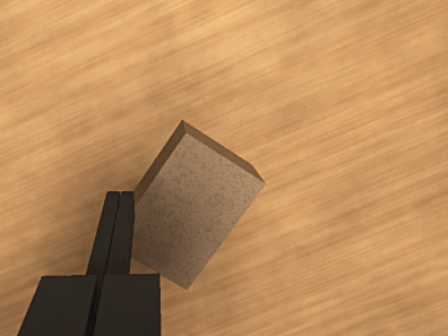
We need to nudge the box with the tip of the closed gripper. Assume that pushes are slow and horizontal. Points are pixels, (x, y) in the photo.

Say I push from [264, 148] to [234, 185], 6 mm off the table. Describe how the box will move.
It slides, and turns clockwise by about 15° (seen from above).
